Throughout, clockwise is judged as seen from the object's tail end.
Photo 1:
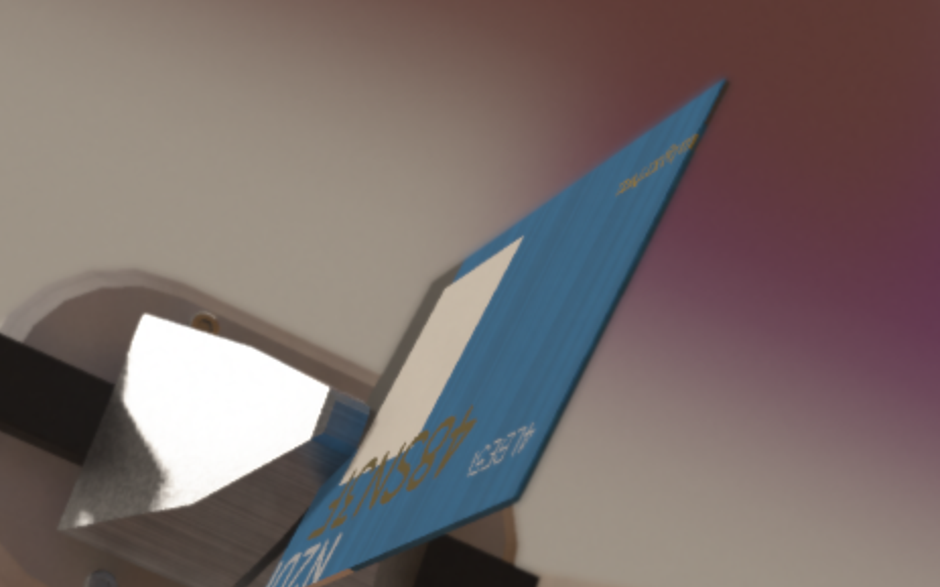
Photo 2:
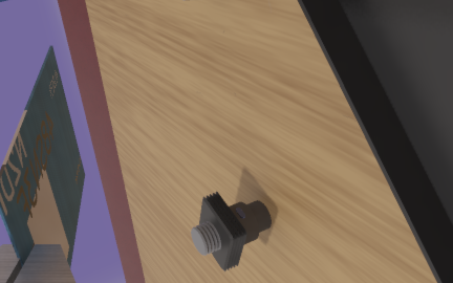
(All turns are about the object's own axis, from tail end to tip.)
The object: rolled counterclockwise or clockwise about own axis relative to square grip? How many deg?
Counterclockwise, 8°

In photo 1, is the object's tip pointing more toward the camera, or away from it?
Toward
